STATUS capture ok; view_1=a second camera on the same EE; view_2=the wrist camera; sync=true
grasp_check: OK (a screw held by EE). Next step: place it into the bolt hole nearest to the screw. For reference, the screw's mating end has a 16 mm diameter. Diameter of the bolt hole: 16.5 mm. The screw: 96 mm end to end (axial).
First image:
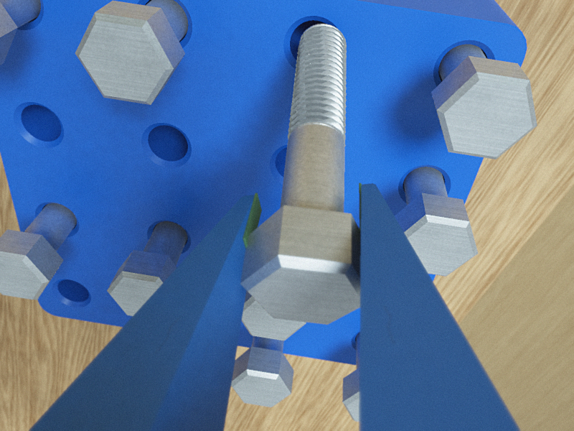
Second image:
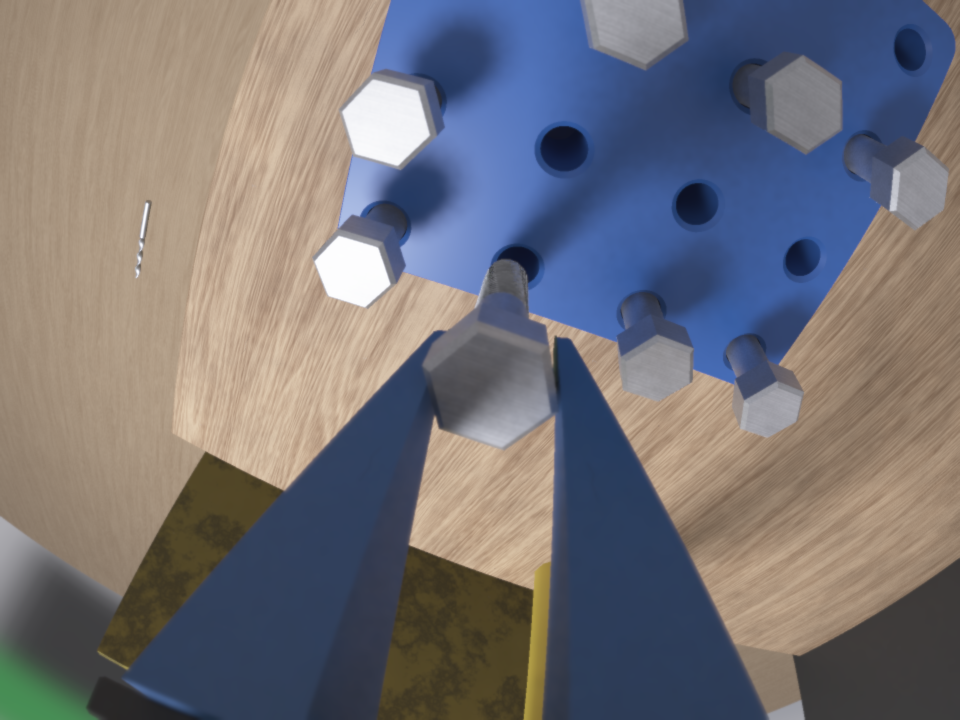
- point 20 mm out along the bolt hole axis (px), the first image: [309, 67]
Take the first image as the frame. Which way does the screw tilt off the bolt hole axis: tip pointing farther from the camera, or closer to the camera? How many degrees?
closer, 14°
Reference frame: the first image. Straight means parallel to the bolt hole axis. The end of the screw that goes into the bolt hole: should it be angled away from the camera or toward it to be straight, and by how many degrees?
Away from the camera, 14°
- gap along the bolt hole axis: 5.8 mm
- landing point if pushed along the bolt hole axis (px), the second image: [507, 272]
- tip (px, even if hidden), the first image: [322, 44]
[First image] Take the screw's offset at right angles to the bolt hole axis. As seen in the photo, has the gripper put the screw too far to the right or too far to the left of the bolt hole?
It has put it too far to the right.
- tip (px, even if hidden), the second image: [506, 279]
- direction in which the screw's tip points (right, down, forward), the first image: [0.08, -0.77, 0.63]
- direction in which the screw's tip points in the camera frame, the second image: [0.08, -0.38, 0.92]
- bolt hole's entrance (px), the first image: [313, 46]
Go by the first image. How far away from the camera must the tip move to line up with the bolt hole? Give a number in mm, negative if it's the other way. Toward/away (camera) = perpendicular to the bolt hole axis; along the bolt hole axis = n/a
3.2
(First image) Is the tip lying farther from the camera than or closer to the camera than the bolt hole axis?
closer
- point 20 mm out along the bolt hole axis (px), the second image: [515, 294]
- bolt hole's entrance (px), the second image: [517, 268]
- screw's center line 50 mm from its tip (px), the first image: [315, 149]
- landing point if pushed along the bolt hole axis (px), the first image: [323, 38]
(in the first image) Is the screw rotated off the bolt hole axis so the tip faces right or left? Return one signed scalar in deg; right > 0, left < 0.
-3
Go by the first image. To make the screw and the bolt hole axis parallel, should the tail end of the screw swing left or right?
left
